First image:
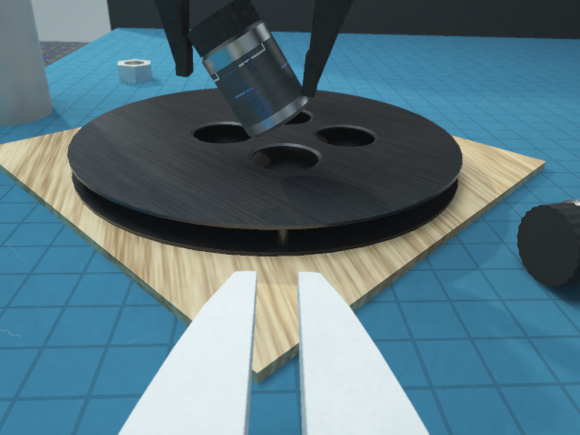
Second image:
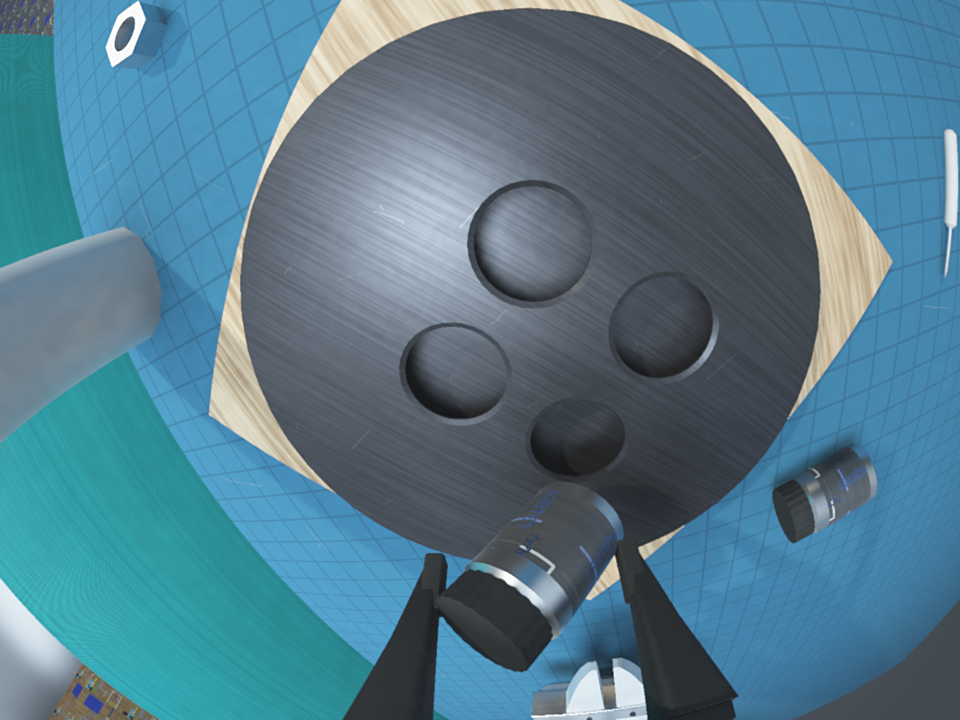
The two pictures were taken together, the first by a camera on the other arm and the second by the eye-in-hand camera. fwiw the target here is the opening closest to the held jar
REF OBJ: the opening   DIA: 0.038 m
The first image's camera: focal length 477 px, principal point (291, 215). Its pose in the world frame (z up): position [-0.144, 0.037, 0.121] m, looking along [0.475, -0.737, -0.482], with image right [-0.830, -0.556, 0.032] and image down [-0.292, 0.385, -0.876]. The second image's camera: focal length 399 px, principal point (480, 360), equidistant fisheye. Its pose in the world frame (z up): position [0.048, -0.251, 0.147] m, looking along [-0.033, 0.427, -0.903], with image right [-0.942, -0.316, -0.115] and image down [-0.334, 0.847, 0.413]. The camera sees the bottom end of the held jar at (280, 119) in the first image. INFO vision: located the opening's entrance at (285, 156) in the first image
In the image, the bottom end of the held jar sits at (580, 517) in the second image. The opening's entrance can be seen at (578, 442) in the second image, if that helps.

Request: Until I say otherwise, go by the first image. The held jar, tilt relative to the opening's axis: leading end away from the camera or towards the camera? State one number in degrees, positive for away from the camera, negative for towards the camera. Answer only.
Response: -6

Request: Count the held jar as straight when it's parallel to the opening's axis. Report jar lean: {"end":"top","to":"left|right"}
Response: {"end":"top","to":"left"}

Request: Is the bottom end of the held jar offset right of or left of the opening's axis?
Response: left

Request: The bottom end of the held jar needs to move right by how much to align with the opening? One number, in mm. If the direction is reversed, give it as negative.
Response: 3

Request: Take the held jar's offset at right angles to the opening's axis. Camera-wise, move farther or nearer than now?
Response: Farther

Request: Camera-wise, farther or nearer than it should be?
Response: Nearer

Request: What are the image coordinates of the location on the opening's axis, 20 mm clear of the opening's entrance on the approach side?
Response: (286, 121)

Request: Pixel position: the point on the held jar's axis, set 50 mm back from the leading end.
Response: (225, 29)

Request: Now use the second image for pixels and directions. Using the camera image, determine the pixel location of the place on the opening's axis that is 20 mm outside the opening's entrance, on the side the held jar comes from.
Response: (583, 476)

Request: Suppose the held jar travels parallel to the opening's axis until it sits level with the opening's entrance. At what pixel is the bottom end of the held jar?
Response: (575, 472)

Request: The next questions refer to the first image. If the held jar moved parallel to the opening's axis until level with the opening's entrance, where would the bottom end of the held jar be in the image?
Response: (279, 166)

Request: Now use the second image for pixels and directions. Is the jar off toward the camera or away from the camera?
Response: away from the camera

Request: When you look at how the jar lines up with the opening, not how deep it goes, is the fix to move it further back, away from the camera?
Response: No
